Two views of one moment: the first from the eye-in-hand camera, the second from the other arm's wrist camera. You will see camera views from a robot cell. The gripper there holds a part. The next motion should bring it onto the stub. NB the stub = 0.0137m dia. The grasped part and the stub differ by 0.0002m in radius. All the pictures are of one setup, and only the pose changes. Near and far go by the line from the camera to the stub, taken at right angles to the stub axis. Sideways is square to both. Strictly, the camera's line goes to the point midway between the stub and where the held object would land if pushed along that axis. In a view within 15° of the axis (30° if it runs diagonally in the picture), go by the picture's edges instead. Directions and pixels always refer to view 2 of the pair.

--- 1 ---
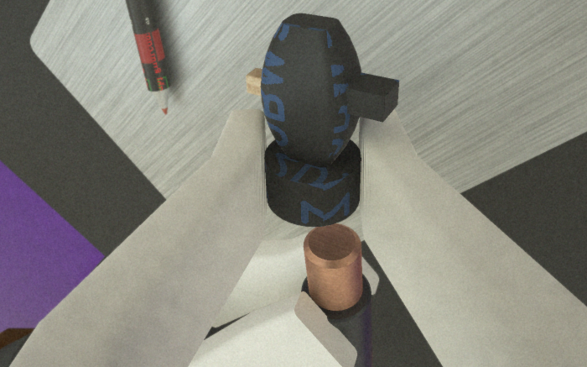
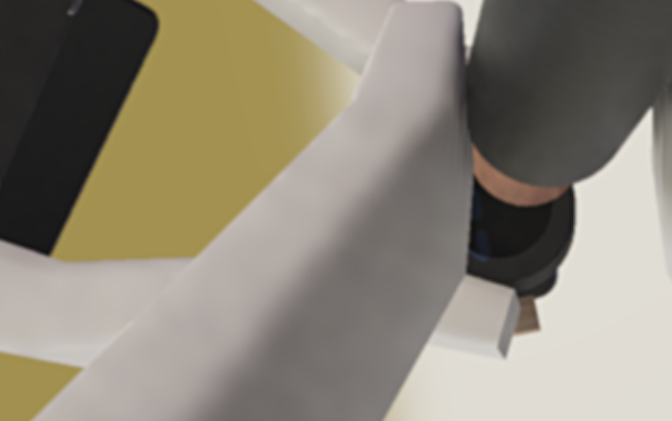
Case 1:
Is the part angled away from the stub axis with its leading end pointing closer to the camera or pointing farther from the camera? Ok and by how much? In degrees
Closer, 5°
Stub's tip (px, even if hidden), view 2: [523, 151]

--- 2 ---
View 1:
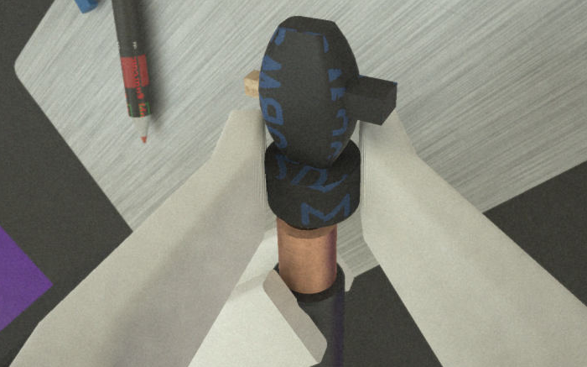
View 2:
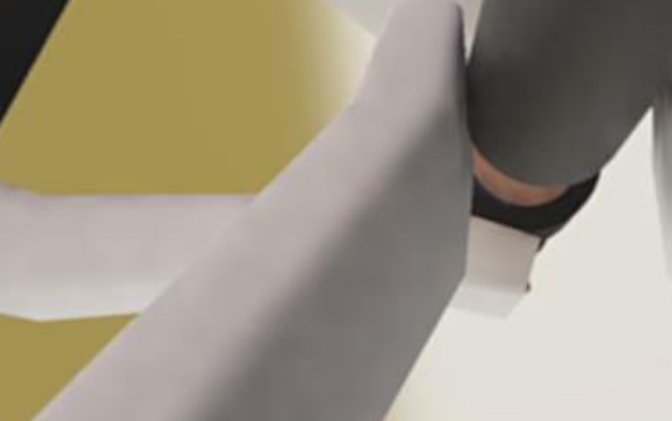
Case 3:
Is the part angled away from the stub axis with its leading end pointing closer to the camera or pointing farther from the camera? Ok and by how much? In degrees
Farther, 1°
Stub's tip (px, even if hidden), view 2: [523, 151]
